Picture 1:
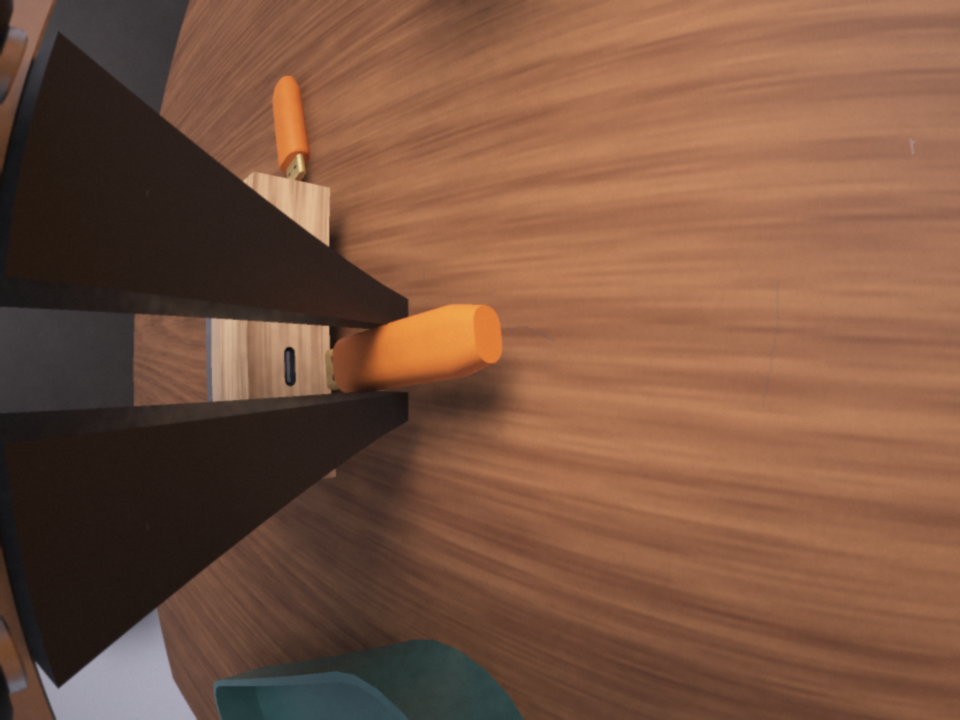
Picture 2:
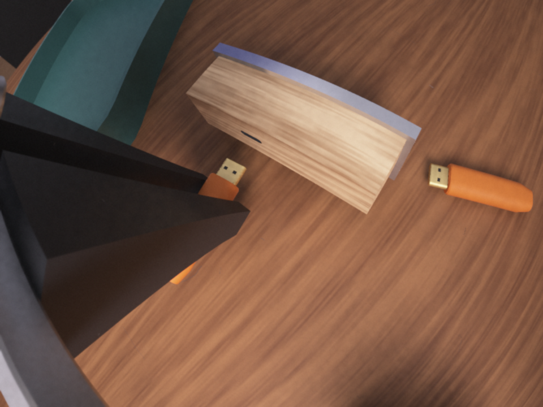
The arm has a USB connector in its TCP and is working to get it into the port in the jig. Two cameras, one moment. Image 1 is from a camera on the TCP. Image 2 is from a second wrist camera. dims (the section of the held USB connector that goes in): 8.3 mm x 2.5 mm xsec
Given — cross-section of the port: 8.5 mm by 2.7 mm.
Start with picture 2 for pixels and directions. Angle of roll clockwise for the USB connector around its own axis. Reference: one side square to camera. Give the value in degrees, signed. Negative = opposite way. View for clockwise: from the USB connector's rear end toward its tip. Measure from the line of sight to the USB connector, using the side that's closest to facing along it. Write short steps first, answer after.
Across its tip, its midline runs from (227, 158) to (246, 168)
Square to the camera, that would run from (226, 156) to (247, 169)
So it's rolled about 28° anticlockwise
=> -28
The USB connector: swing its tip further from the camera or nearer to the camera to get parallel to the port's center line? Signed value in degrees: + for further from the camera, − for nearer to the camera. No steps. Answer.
-2
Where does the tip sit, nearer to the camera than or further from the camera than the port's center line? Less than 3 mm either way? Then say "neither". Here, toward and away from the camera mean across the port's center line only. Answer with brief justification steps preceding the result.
Picture 2: tip at (236, 163), port at (251, 136)
Picture 1: tip at (330, 370), port at (289, 366)
Let g be the gap along the axis, d the offset away from picture 2's camera, and s the offset to the right in picture 2
s ≈ 1.4 mm
In picture 2 it looks 9.7 mm out along the axis: 0.97 g + 0.26 d = 9.7
In picture 1 it looks 8.2 mm out along the axis: 0.45 g + 0.73 d + 0.51 s = 8.2
Solving: g = 8.7 mm, d = 4.9 mm
=> Further
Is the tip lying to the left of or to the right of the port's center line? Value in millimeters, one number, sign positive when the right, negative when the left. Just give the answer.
1.4
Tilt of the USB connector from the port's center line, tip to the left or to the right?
Left
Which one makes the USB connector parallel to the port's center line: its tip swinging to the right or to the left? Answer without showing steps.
Right
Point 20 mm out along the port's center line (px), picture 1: (338, 360)
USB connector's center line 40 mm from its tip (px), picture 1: (469, 338)
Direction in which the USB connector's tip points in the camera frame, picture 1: [-0.73, 0.13, 0.67]
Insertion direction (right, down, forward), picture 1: [-0.74, 0.06, 0.67]
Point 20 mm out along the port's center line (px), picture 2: (213, 187)
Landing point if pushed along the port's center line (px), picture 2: (252, 142)
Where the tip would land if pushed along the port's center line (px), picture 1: (310, 371)
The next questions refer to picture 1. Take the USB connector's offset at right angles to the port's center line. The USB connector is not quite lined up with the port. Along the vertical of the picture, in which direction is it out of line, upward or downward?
Downward
